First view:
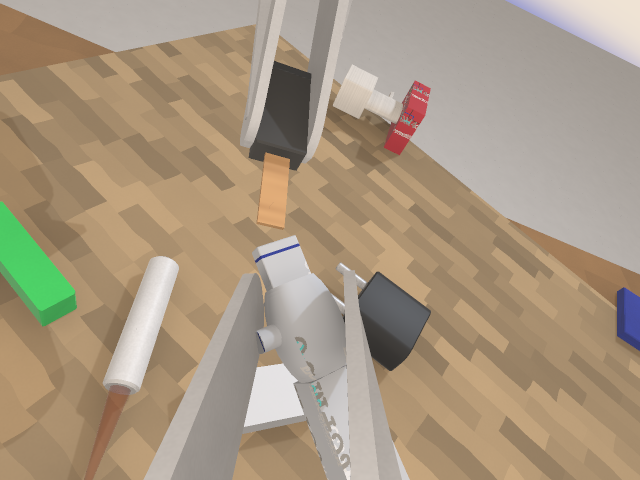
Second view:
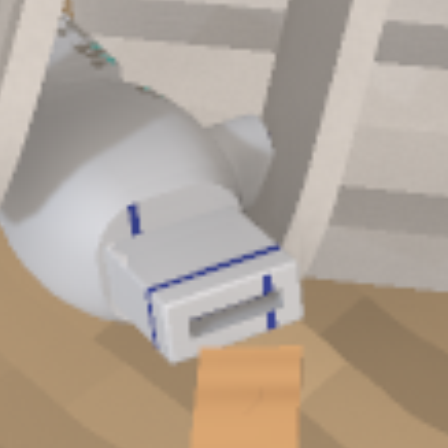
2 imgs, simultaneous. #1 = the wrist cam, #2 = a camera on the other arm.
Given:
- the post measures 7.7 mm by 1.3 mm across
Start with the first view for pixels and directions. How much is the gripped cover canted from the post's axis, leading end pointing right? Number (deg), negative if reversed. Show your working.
Leading end at (273, 243)
50 mm back along its center line: (343, 420)
If it were straight, that would be at (254, 444)
The difference has a component of 93.3 px right
At about 4.16 px/mm, that's 93.3 / 4.16 = 22.4 mm
Its tail end leans asin(22.4 / 50) = 27° that way, so its leading end points left
Answer: -27
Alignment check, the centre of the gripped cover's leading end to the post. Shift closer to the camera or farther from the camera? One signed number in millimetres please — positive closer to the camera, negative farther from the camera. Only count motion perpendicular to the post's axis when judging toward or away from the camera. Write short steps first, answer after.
The first view: leading end at (273, 243), post at (270, 225)
The second view: leading end at (236, 313), post at (251, 352)
Let g be the gap along the axis, d the offset away from the first view's camera, and s the offset to the right in the first view
s ≈ 1.3 mm
In the first view it looks 4.7 mm out along the axis: 0.86 g + 0.51 d = 4.7
In the second view it looks 3.0 mm out along the axis: 0.68 g - 0.73 d + 0.09 s = 3.0
Solving: g = 5.0 mm, d = 0.7 mm
Answer: 0.7
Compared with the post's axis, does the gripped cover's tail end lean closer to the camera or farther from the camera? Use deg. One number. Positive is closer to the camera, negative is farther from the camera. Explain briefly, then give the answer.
If it were straight, the gripped cover would be seen about 62° from end-on
It's seen about 81° from end-on
Its tail end leans 81 - 62 = 19° farther from the camera, so its leading end points closer to the camera
Answer: -19
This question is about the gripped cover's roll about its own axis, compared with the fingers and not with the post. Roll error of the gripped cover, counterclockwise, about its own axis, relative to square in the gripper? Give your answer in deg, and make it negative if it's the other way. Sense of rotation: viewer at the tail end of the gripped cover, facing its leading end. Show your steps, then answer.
Across its leading end, its midline runs from (253, 249) to (292, 237)
Square in the fingers, that would run from (253, 251) to (293, 235)
So it's rolled about 29° clockwise
Answer: -29
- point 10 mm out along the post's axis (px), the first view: (267, 258)
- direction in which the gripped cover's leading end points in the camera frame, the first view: [-0.38, -0.92, 0.12]
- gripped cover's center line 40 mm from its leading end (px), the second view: (46, 132)
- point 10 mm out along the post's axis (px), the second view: (257, 268)
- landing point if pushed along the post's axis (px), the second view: (233, 356)
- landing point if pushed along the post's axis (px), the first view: (274, 227)
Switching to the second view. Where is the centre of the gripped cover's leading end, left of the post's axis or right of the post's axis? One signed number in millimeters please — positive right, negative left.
-1.4
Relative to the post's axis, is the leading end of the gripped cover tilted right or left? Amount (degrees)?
right, 29°
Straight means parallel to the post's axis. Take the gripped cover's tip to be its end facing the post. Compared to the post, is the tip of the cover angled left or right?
Right.
